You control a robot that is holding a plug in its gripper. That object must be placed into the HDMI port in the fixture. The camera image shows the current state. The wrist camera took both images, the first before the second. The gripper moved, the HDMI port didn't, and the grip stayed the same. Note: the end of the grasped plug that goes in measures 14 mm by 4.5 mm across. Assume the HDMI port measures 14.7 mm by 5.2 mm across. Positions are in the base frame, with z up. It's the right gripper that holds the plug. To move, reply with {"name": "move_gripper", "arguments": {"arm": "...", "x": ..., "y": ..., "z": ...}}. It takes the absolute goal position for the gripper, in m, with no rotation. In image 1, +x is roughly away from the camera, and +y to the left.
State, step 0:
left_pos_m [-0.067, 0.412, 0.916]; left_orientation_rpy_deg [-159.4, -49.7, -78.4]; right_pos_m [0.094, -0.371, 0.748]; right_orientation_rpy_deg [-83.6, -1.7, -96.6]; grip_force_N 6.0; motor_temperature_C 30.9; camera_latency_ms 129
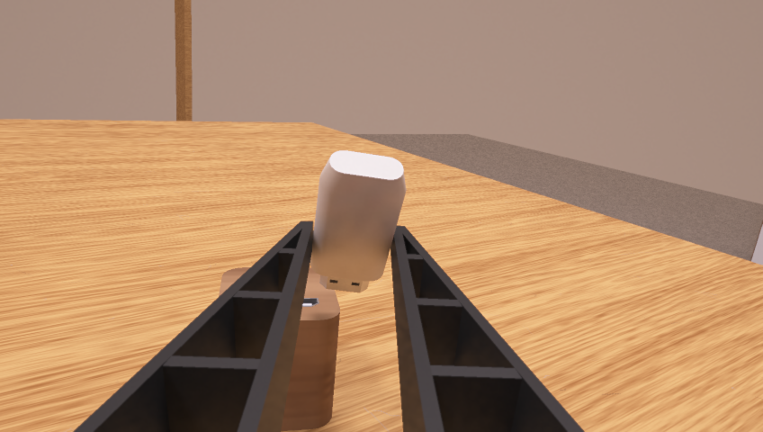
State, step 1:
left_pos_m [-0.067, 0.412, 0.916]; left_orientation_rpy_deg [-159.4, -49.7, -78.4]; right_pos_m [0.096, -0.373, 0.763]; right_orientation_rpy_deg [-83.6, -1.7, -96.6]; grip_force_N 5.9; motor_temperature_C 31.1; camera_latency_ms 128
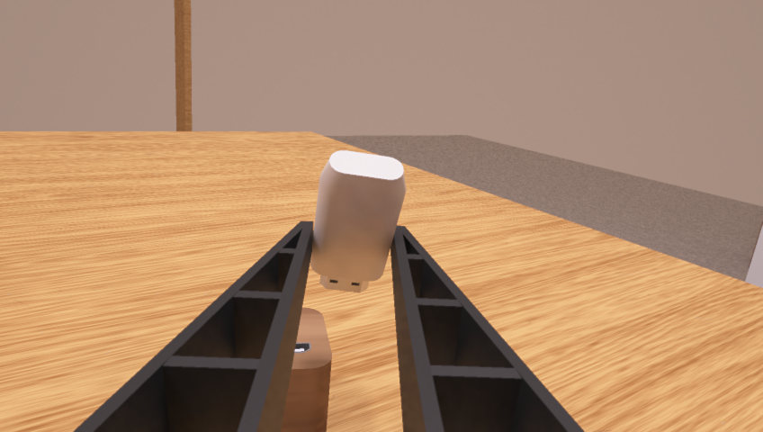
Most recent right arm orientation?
[-83.6, -1.7, -96.6]
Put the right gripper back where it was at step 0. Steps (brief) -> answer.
Now at [0.096, -0.373, 0.763]
Move by [-0.002, 0.002, -0.015]
x: 0.096 - 0.002 = 0.094
y: -0.373 + 0.002 = -0.371
z: 0.763 - 0.015 = 0.748
=> {"name": "move_gripper", "arguments": {"arm": "right", "x": 0.094, "y": -0.371, "z": 0.748}}
